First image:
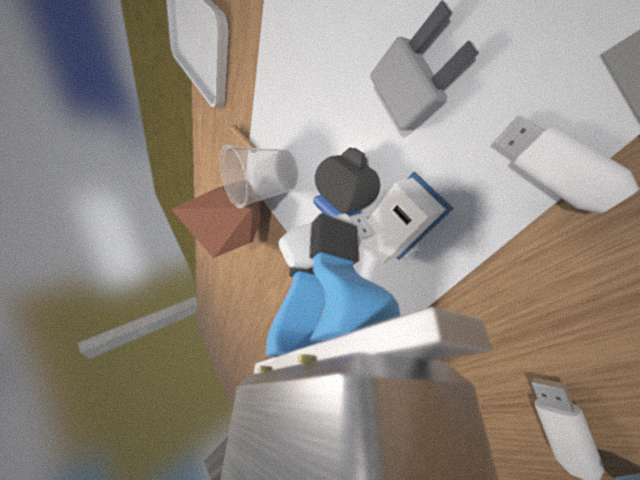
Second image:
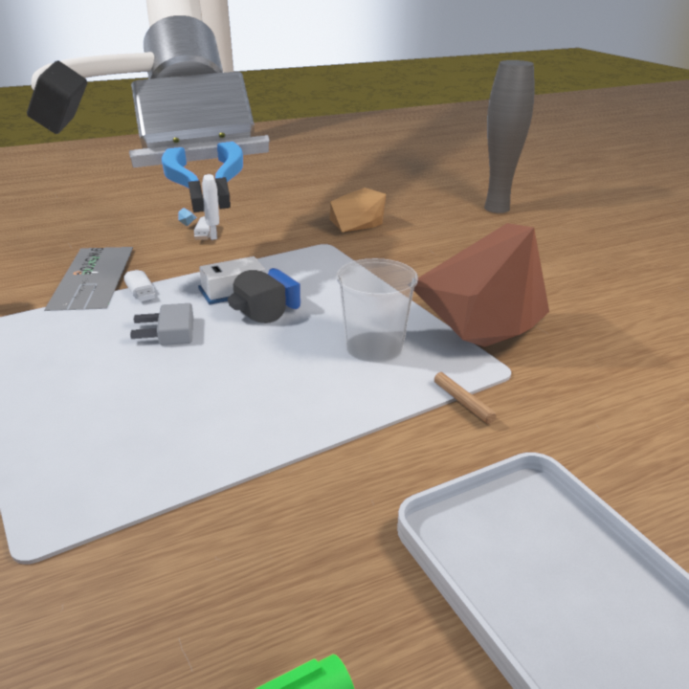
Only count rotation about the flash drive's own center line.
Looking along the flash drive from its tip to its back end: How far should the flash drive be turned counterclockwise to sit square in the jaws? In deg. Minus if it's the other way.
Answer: 0
